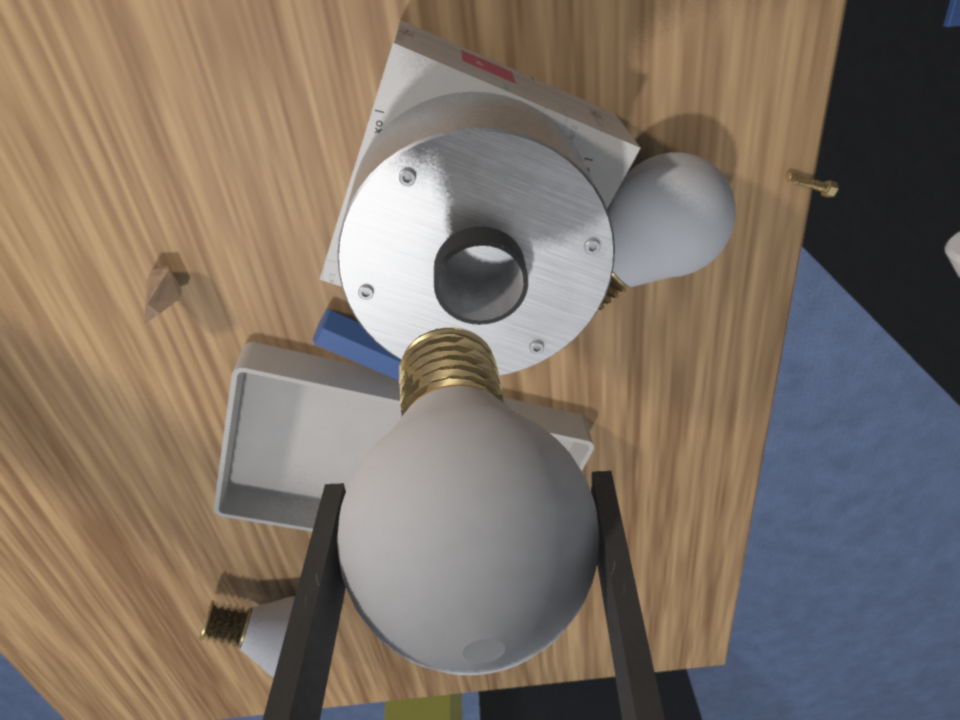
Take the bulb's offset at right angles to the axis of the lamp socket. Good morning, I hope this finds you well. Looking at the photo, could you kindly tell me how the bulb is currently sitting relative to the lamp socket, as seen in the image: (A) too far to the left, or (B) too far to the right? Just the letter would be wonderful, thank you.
A

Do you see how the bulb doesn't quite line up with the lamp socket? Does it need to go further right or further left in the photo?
It needs to go further right.

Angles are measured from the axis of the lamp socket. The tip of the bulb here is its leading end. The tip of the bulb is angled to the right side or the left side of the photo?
It is angled to the left side.
